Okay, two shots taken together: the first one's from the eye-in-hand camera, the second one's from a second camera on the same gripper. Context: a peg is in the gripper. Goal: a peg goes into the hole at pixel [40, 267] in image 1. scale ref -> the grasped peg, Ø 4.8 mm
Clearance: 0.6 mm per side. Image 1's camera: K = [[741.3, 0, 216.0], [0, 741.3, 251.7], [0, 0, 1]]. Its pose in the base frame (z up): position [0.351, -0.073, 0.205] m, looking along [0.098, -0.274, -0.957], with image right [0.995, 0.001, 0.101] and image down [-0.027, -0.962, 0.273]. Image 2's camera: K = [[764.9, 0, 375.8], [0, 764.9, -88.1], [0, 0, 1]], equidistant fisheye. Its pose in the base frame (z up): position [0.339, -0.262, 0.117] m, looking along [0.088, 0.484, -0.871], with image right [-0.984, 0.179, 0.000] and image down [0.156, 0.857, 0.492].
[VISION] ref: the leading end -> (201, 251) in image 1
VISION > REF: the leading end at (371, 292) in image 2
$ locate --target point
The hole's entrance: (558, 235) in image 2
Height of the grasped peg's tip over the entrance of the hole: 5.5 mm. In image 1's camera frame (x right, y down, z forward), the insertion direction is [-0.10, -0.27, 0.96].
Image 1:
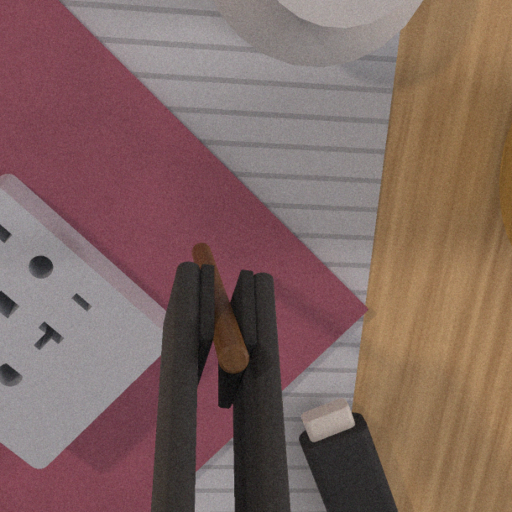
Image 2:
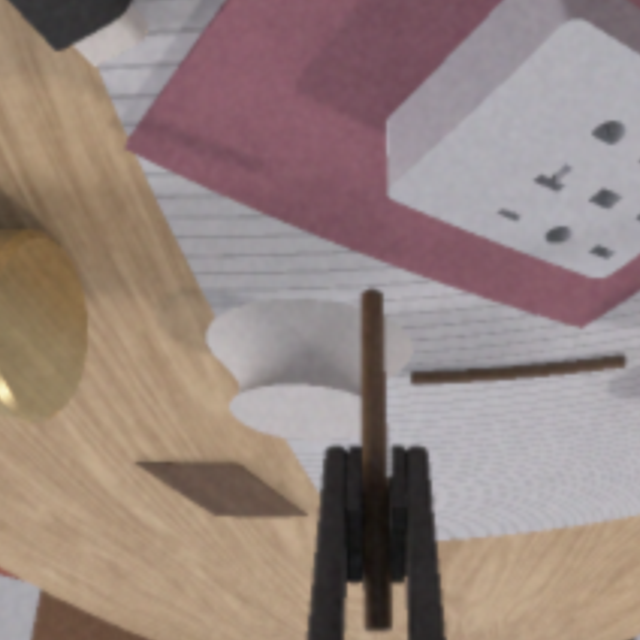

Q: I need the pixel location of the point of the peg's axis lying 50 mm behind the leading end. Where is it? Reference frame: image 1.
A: (220, 315)
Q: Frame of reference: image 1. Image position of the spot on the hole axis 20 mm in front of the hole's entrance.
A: (29, 292)
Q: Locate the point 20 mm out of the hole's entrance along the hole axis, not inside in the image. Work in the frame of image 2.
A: (574, 315)
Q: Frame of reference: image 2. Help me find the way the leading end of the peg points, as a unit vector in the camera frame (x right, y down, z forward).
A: [-0.02, -0.52, 0.85]
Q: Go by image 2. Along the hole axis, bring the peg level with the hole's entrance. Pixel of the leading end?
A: (372, 271)
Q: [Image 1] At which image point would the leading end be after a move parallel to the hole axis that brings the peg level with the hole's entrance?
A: (199, 245)
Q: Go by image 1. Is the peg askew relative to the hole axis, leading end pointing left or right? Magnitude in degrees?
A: Right, 1°
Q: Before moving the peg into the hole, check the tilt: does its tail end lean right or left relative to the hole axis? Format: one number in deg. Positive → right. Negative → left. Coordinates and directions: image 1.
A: -1
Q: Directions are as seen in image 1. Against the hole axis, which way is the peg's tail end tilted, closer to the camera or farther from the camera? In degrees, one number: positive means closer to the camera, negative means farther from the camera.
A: +2
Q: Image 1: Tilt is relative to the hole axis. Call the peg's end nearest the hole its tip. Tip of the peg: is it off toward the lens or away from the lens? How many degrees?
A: Away from the lens, 2°
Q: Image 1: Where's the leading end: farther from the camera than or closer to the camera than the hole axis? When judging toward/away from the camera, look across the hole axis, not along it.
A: Closer
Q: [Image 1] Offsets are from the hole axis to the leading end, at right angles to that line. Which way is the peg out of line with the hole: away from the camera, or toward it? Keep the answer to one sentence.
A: It is out of line toward the camera.
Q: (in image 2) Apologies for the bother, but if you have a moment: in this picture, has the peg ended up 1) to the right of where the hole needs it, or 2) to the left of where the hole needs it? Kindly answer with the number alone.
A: 2
